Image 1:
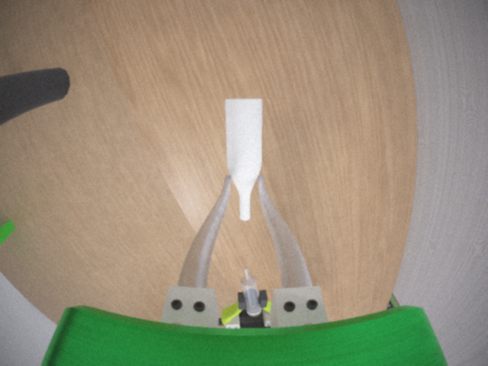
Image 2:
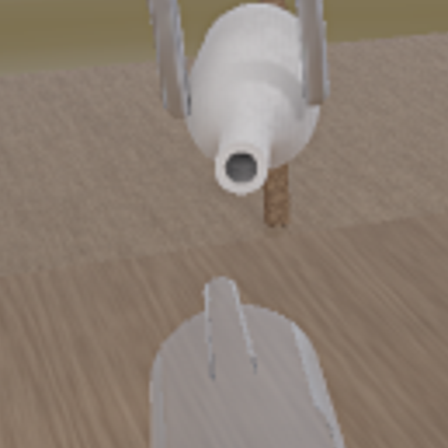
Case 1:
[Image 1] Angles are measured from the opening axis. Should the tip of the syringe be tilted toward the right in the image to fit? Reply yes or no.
yes

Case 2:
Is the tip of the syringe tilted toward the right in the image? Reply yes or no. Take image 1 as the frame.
no

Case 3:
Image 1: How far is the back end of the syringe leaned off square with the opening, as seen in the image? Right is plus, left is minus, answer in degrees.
6.6°

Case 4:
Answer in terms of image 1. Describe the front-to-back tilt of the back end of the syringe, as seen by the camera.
Leaning away from the camera

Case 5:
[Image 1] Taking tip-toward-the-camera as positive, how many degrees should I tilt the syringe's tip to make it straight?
-4.3 degrees

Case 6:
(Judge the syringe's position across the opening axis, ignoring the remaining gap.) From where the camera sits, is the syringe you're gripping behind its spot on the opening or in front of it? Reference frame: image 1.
In front
